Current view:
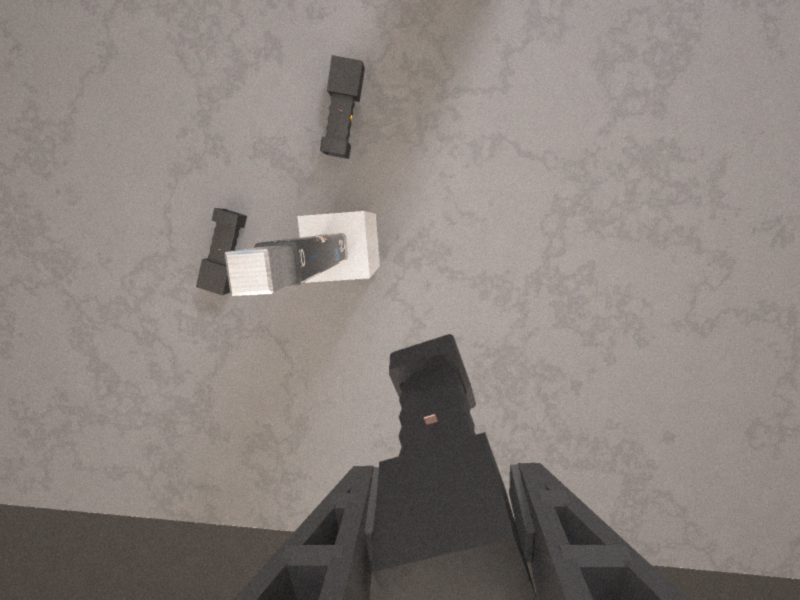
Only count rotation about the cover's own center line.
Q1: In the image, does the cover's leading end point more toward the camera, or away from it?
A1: away
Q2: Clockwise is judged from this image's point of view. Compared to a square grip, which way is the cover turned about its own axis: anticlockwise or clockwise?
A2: anticlockwise
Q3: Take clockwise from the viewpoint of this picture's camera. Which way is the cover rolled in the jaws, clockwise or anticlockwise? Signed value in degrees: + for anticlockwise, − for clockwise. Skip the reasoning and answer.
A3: 15
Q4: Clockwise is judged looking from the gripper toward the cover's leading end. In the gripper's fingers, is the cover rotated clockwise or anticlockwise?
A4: anticlockwise
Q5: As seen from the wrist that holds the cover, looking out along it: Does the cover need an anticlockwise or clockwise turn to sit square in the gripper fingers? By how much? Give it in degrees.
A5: clockwise, 15°
